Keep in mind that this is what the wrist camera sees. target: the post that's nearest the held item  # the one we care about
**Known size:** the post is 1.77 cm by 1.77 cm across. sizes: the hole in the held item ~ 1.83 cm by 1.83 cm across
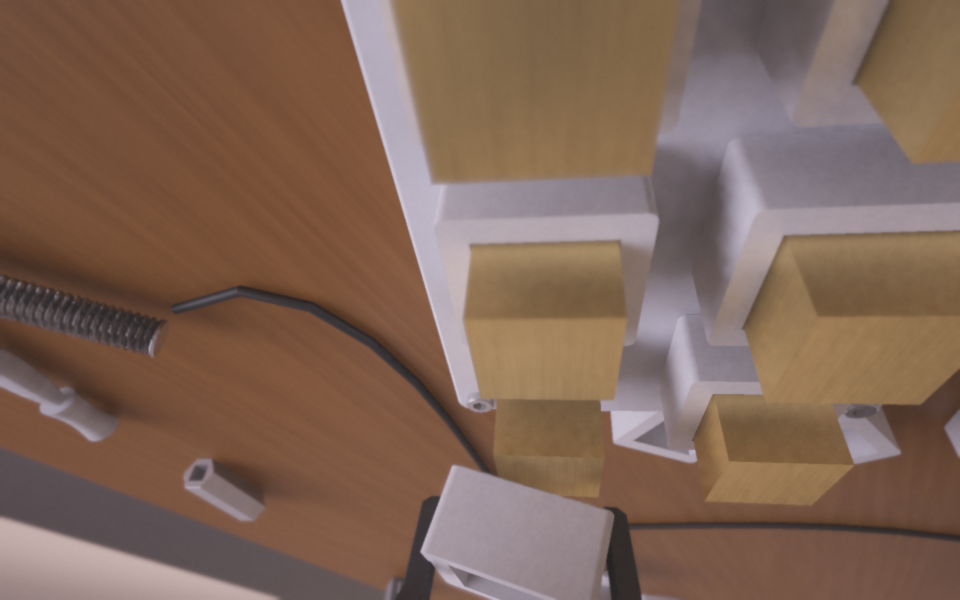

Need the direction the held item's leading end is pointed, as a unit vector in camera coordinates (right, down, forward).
[0.32, -0.78, 0.54]
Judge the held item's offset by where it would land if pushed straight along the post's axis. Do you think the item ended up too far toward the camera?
No
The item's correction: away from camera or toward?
Toward the camera.
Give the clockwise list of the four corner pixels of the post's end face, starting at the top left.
(493, 454), (604, 458), (598, 497), (502, 493)
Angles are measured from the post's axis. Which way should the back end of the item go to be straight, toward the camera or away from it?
Toward the camera, by 2°.
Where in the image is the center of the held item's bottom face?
(532, 510)
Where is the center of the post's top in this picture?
(548, 477)
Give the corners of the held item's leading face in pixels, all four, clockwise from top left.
(451, 462), (615, 511), (603, 552), (472, 509)
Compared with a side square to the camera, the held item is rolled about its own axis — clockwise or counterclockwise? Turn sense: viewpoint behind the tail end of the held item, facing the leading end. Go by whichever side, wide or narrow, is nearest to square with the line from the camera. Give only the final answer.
Counterclockwise
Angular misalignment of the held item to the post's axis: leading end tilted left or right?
Right
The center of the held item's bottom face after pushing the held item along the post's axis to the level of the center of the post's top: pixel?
(533, 485)
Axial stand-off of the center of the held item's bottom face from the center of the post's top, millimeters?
4.5 mm
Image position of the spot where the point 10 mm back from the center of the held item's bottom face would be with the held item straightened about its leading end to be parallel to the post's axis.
(531, 573)
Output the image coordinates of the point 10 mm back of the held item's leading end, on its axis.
(516, 570)
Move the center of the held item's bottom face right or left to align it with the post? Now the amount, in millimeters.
Right, 2.7 mm
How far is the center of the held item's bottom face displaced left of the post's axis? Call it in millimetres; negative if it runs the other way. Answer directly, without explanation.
+2.7
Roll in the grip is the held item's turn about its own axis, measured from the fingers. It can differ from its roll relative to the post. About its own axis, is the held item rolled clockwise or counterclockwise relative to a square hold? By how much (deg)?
Counterclockwise, 4 deg
